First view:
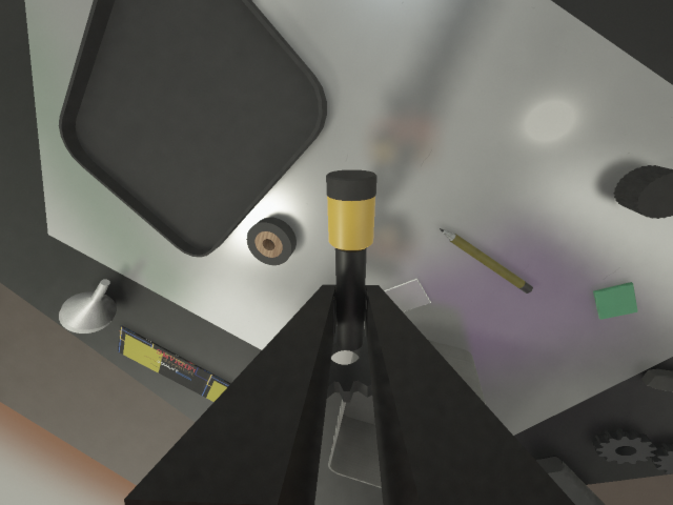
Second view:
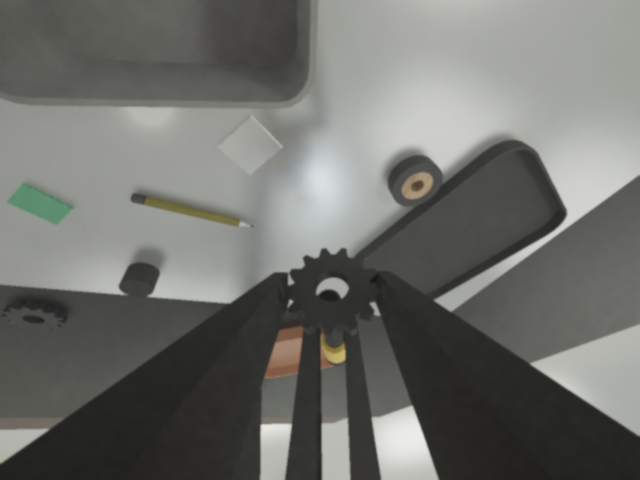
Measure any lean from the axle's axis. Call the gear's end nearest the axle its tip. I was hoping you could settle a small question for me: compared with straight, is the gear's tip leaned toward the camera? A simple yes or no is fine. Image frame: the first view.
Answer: No

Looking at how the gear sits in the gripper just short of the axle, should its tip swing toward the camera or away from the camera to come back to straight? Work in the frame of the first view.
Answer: Its tip should swing 2° toward the camera.

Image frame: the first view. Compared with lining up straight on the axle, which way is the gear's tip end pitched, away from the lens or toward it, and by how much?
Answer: Away from the lens, 2°

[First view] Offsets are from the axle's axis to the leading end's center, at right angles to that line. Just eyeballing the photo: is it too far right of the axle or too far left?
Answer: It's too far left.
